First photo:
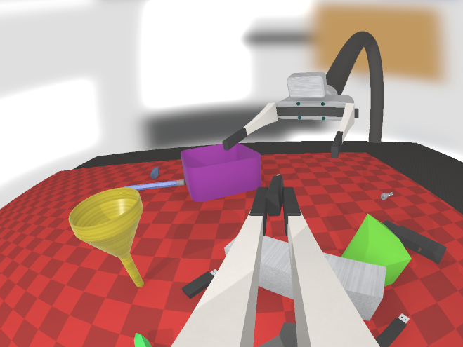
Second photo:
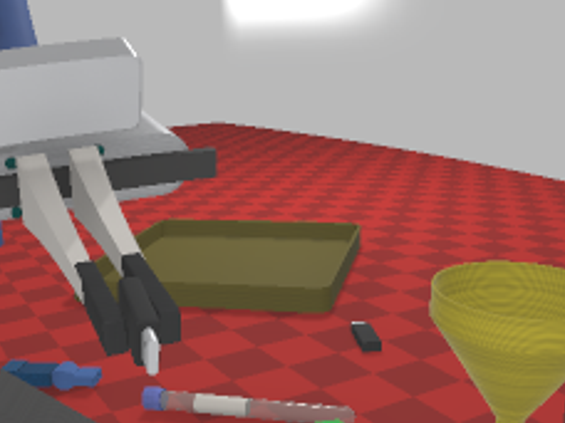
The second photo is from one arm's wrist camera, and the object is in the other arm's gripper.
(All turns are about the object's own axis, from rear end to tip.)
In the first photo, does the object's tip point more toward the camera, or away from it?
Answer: away
